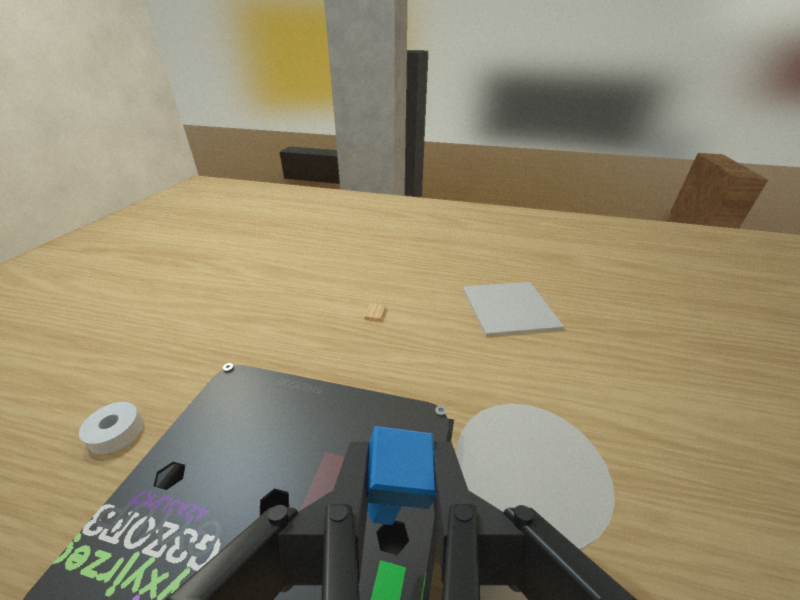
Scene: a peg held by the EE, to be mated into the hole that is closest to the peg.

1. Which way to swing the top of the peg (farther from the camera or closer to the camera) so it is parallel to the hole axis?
farther

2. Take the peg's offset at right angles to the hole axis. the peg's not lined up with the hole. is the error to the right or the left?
to the left

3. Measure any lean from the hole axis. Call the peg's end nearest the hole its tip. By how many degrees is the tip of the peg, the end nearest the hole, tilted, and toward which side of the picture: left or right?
12° to the left

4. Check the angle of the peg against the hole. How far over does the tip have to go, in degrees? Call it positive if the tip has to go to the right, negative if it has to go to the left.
+12°

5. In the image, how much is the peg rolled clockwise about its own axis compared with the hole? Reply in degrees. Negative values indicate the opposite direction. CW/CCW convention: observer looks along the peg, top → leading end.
-13

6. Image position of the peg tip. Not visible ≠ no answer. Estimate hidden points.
(382, 506)

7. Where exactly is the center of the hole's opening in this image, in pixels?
(392, 536)

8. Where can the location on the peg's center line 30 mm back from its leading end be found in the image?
(400, 466)

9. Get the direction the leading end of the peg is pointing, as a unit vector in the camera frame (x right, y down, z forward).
[-0.22, 0.76, 0.61]

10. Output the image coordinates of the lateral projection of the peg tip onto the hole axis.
(392, 499)

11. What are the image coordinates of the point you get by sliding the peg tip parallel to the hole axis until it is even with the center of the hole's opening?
(384, 542)

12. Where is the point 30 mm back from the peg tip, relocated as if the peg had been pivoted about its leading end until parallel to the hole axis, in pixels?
(381, 461)

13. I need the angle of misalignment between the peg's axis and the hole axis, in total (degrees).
12°
